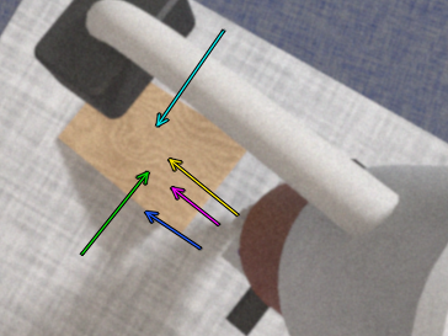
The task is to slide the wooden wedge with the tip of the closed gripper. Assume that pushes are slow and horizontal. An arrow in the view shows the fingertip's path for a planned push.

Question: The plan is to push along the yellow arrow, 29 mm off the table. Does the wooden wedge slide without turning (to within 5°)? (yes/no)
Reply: yes

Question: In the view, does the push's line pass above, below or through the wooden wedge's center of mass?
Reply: Through it

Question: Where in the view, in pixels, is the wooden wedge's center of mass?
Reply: (160, 155)

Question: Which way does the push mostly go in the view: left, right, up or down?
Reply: left
